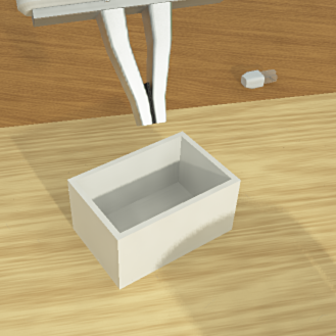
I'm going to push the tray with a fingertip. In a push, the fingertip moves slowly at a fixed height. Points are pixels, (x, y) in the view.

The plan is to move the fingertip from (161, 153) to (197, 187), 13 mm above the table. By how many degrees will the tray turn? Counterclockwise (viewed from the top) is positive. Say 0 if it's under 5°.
-23
